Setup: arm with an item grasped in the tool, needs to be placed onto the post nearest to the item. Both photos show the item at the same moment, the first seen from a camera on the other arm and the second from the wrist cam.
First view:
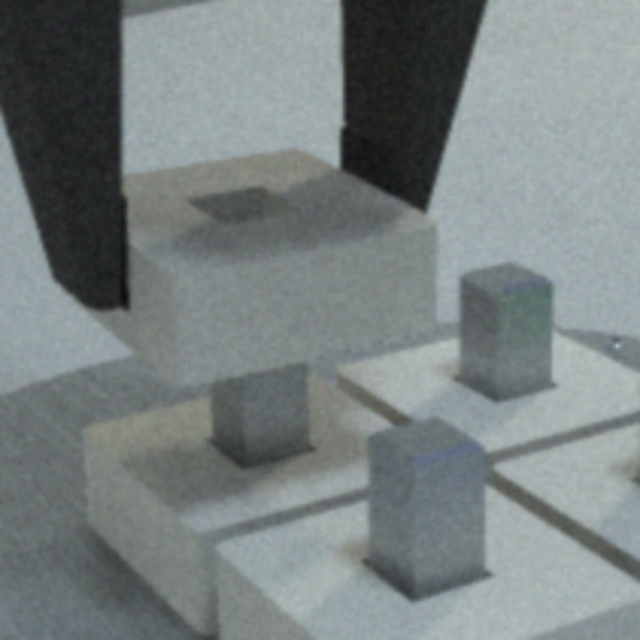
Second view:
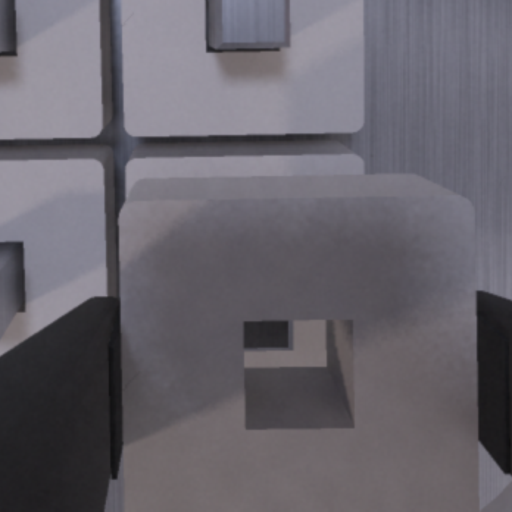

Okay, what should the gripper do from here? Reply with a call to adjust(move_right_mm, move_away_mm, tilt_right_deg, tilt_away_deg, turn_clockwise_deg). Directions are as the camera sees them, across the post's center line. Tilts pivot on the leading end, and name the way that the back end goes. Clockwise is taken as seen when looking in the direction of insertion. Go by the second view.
adjust(-3.4, 0.5, -1, 3, 0)
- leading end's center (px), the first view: (243, 308)
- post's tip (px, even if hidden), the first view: (257, 329)
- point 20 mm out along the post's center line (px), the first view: (253, 215)
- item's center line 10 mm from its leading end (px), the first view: (243, 252)
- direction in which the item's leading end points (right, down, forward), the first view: [-0.01, 0.95, 0.32]
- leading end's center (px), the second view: (280, 322)
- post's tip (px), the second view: (257, 318)
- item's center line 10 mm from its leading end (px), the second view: (289, 348)
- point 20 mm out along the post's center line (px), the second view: (273, 380)
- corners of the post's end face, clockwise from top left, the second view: (226, 289), (287, 288), (288, 347), (227, 348)
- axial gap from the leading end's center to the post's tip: 4.7 mm
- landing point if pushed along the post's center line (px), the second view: (276, 310)
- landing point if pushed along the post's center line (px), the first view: (244, 335)
